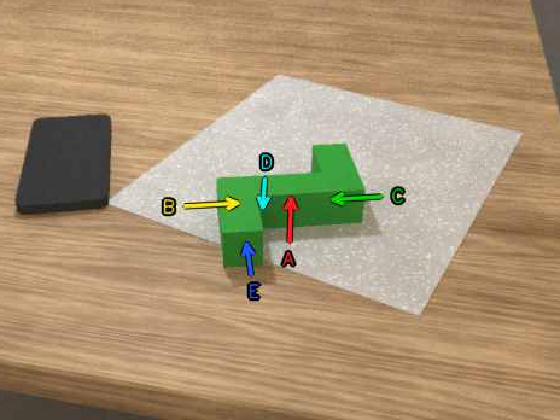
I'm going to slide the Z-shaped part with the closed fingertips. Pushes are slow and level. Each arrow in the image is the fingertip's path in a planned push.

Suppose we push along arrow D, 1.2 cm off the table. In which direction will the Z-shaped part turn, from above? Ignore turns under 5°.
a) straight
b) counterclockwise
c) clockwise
b

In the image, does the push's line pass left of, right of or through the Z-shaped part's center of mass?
Left of it

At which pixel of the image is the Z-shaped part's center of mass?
(289, 200)

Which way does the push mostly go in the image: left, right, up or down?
down
